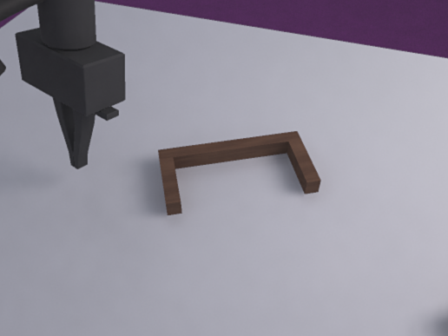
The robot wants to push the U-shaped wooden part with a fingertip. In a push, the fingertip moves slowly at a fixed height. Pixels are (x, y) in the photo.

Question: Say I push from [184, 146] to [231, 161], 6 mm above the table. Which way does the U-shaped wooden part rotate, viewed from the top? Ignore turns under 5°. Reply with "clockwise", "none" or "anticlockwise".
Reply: anticlockwise
